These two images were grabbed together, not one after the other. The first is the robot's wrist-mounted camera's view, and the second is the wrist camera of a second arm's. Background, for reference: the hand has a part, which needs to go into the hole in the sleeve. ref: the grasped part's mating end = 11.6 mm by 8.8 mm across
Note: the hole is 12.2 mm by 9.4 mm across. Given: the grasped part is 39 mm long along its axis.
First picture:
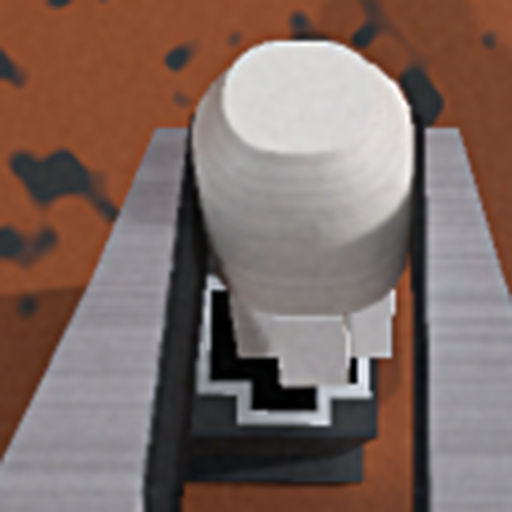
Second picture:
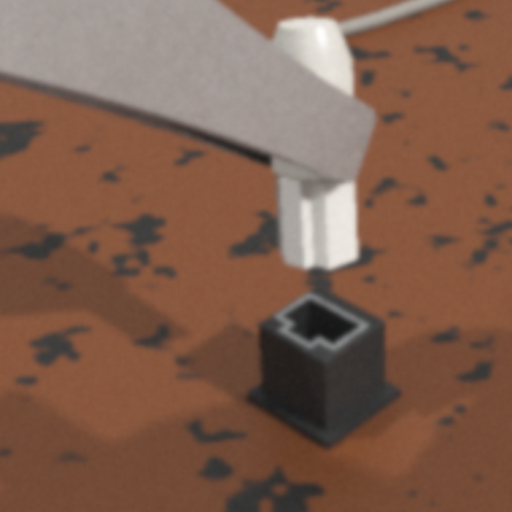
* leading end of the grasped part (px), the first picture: [316, 315]
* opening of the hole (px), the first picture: [284, 337]
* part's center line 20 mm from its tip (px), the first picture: [308, 213]
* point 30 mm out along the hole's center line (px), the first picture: [361, 275]
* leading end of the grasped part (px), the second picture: [318, 258]
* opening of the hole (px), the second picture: [321, 321]
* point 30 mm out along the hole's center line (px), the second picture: [317, 175]
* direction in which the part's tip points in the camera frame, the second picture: [0.09, 0.92, 0.37]
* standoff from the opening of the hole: 13.6 mm
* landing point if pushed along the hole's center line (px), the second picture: [320, 321]
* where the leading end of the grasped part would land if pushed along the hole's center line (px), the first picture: [284, 340]

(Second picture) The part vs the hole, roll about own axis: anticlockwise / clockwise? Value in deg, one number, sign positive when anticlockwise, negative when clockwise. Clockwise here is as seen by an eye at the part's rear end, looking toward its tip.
-2

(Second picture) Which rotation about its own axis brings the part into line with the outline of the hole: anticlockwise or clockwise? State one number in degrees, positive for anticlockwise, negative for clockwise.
2

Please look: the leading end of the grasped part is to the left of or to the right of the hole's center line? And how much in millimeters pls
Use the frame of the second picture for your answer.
left, 0.2 mm

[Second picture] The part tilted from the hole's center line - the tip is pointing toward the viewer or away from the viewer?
toward

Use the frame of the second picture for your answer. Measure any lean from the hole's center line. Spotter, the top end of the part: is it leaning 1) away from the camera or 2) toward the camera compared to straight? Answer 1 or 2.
1

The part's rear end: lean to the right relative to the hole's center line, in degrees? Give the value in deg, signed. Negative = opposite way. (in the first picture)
-13

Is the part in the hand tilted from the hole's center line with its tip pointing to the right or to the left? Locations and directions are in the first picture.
right

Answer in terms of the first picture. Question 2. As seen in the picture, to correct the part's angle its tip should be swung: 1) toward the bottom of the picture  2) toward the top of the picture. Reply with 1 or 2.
2

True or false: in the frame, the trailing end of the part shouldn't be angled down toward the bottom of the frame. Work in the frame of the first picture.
False
